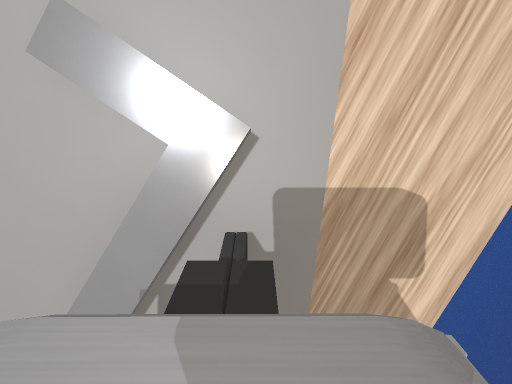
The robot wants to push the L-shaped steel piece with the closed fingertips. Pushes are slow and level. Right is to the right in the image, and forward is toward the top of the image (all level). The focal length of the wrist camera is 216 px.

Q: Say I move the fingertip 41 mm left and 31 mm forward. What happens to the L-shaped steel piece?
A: It slides along with almost no turn.
